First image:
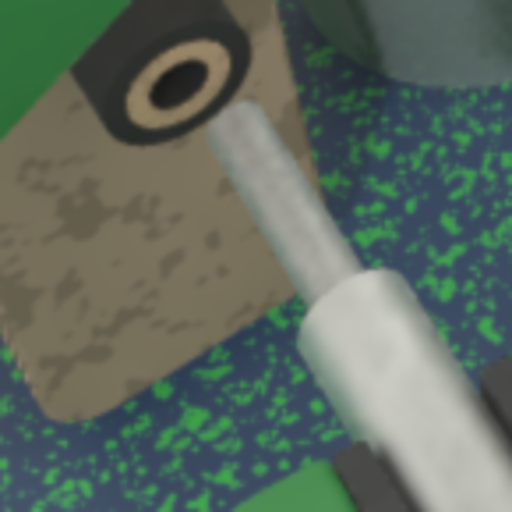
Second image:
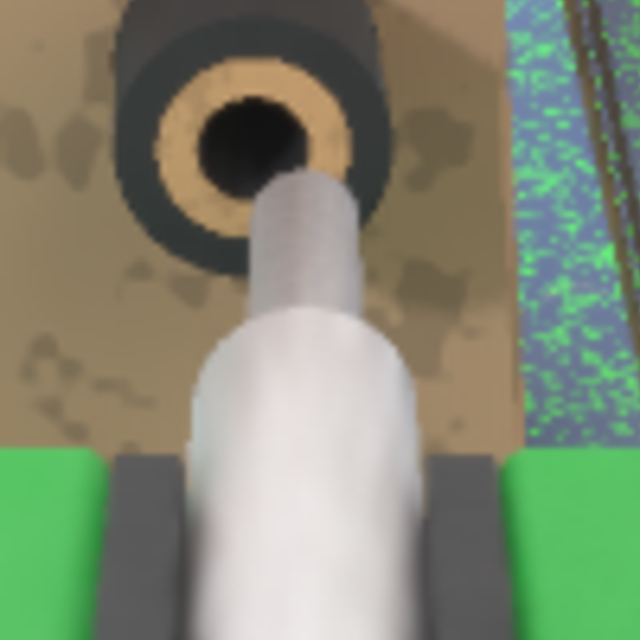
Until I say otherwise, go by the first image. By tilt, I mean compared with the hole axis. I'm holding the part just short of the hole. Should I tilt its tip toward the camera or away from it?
Toward the camera.
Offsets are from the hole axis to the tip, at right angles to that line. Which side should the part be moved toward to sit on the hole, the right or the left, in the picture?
left
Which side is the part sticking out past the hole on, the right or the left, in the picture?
right
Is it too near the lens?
No
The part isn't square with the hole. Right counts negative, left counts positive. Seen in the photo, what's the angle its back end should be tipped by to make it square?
-1.8°
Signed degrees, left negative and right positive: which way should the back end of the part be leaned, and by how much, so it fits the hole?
+1.8°
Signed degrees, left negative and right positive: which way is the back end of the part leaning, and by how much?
-1.8°
